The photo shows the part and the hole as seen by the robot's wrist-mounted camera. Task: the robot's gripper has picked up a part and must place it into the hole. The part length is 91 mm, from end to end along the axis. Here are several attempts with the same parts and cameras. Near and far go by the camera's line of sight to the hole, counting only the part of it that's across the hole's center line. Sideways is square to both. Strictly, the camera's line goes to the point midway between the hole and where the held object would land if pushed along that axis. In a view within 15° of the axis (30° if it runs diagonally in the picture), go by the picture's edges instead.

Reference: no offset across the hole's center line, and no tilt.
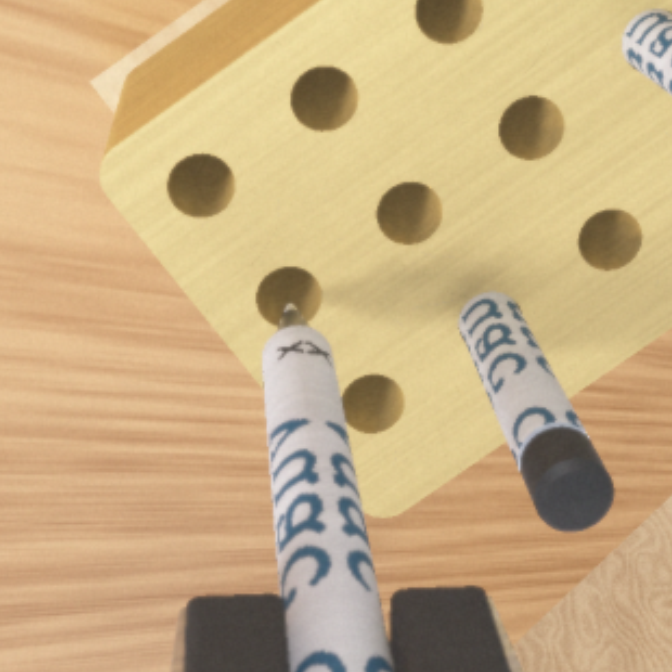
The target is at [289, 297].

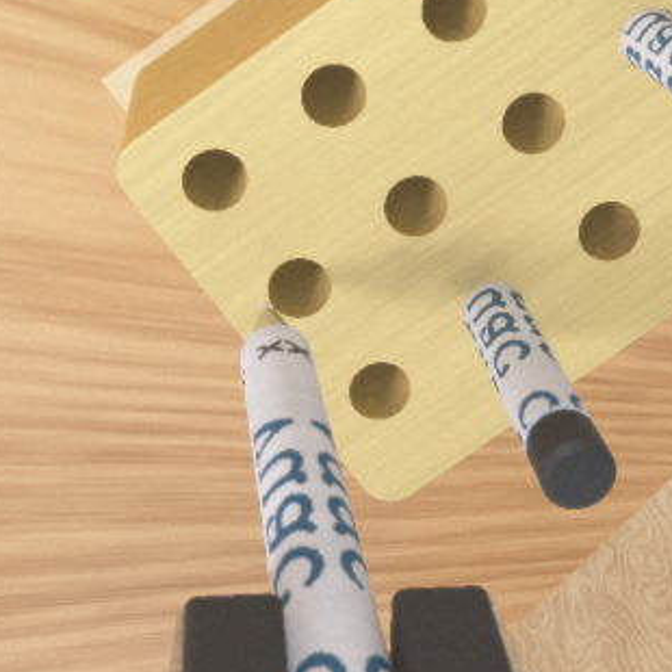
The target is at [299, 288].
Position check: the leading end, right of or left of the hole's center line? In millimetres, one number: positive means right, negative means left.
-5.8
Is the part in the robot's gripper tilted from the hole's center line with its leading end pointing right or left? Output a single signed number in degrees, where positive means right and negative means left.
-2
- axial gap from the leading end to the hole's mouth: 8.8 mm

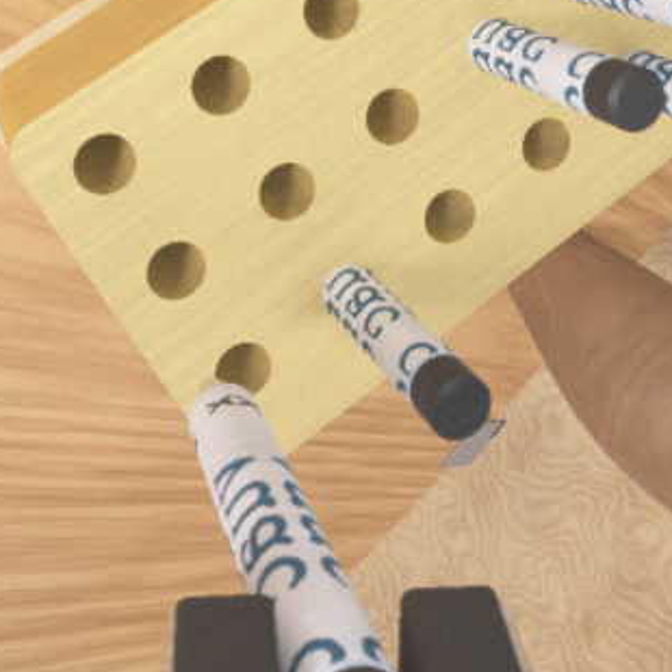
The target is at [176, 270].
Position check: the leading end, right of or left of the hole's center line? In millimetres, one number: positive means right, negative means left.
-4.6
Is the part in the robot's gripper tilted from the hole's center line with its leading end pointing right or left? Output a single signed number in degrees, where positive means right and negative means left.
2
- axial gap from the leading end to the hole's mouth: 22.5 mm

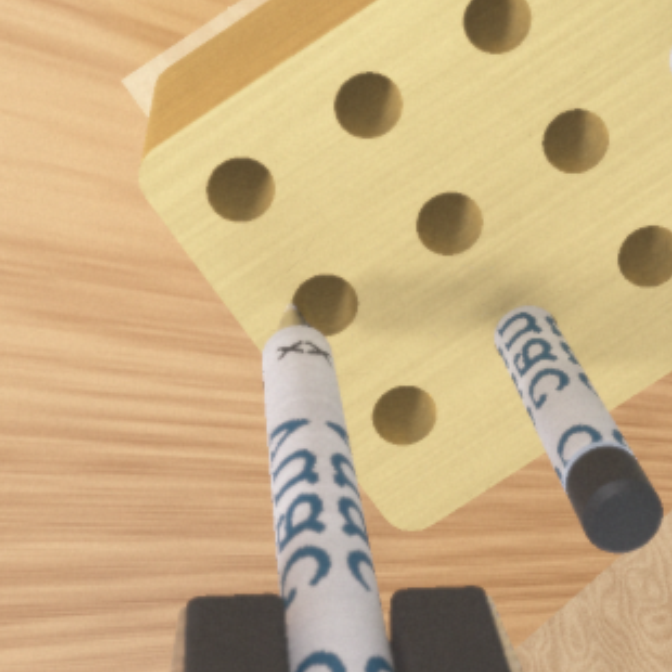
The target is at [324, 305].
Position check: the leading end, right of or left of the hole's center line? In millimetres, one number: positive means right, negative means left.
-5.5
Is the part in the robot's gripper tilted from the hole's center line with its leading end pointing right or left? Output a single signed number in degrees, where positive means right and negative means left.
0
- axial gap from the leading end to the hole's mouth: 0.1 mm

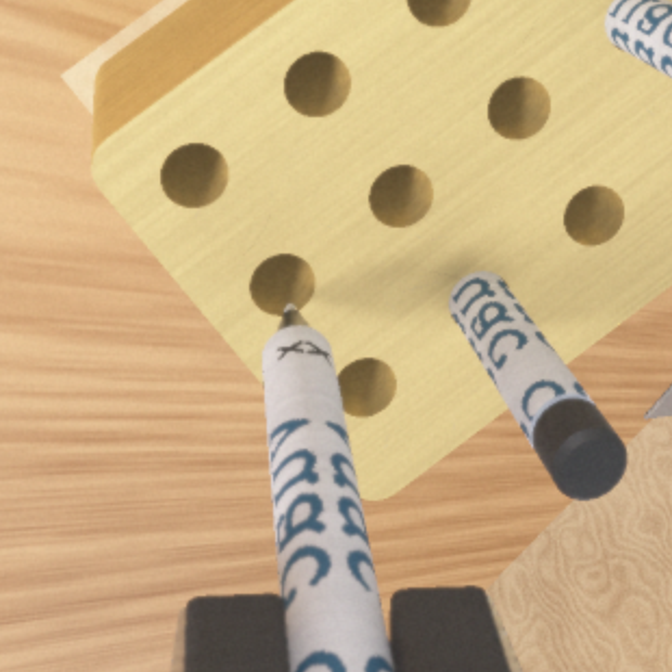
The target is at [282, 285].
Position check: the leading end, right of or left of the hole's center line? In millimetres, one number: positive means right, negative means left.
0.1
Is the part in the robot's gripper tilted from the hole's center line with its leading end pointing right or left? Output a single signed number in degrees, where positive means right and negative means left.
5
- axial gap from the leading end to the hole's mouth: 3.0 mm
